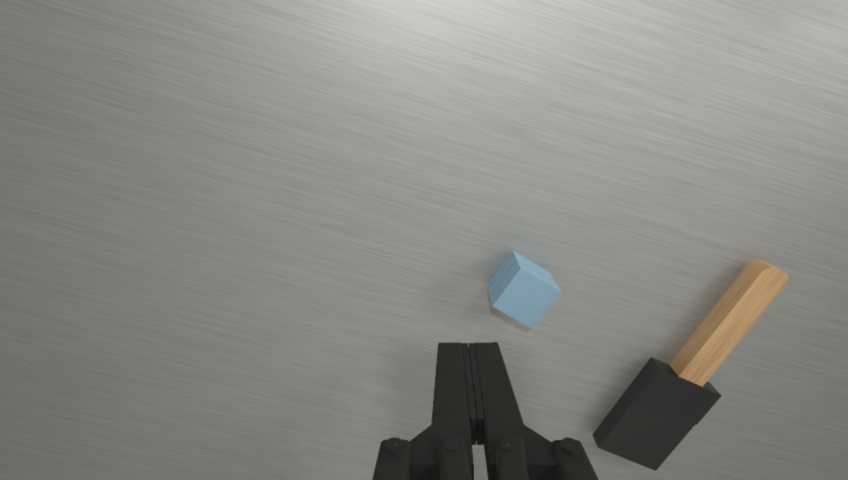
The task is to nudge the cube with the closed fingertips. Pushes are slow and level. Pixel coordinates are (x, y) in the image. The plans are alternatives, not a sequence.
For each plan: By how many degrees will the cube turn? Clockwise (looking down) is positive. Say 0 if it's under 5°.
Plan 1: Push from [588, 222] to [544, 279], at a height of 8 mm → 13
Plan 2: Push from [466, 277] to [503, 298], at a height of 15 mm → -39
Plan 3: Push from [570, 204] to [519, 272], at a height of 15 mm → -32
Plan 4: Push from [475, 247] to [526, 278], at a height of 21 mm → 44
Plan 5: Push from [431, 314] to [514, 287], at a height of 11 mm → 20
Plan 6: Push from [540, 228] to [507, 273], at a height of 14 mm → -34
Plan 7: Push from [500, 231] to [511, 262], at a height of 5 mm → 6
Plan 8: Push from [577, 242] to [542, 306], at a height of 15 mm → 57
